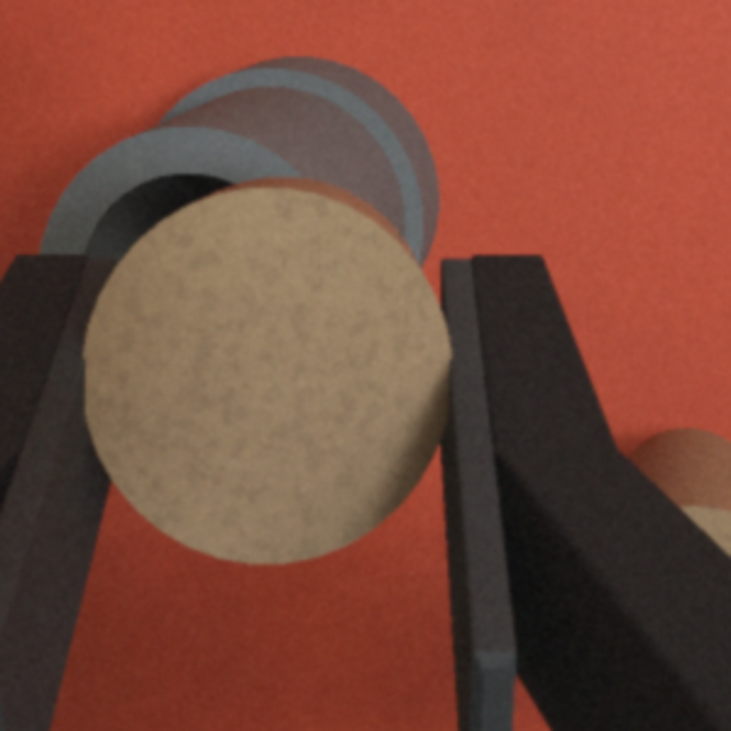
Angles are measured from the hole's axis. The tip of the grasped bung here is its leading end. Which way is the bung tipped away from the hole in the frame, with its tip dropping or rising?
dropping
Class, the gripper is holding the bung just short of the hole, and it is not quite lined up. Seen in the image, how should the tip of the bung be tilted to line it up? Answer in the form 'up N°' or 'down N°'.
up 5°
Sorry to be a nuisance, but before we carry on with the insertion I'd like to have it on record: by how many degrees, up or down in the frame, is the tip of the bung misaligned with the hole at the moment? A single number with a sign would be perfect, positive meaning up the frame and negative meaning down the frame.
-5°
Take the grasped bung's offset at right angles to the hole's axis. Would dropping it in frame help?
Yes
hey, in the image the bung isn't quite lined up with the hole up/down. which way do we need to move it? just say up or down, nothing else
down
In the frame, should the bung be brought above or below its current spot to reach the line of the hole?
Below
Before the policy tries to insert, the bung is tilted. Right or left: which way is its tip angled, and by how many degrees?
Left, 10 degrees
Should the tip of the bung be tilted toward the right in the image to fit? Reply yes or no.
yes
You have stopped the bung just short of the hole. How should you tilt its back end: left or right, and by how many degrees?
Left, 10°
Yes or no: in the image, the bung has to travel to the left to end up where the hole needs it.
Yes
